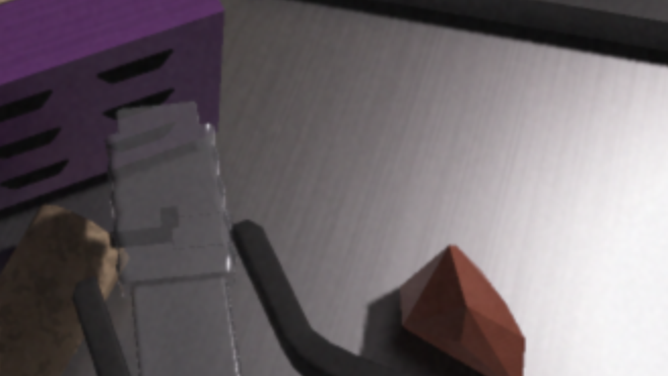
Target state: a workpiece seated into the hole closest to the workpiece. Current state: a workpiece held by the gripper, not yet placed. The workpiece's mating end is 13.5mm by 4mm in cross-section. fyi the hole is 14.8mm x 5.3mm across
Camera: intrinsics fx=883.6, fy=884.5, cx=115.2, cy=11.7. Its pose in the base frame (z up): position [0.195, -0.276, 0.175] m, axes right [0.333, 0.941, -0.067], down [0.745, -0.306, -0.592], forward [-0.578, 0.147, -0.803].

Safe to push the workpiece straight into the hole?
Not yet. Tilt the workpiece's tail end 14° right and 4° to the far side, pivoting on its tip. Move the workpiece 3.9 mm to the far side. Then slide it straight in.

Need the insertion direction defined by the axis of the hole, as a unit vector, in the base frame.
[-1.00, 0.00, 0.00]

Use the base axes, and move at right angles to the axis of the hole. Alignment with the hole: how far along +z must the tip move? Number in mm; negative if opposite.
-3.9

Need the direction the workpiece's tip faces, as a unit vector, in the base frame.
[-0.97, 0.25, -0.02]
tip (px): (156, 111)
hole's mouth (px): (135, 68)
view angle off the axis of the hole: 59°
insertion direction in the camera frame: [-0.33, -0.75, 0.58]
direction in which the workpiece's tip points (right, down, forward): [-0.08, -0.78, 0.61]
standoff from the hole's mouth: 11.8 mm
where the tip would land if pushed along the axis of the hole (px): (132, 57)
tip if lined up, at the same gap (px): (159, 122)
